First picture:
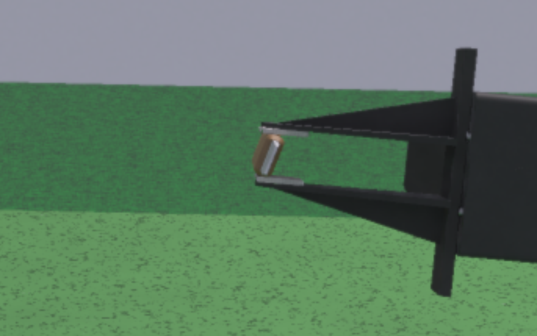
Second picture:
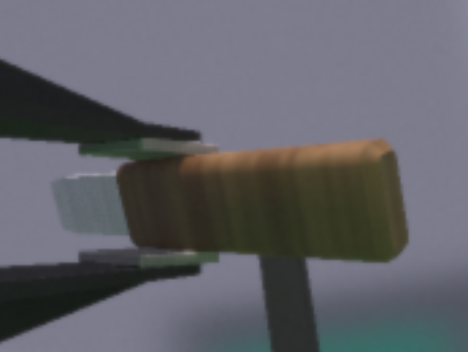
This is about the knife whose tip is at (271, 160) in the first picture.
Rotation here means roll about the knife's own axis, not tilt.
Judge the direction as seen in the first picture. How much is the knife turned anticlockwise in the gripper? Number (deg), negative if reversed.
-16
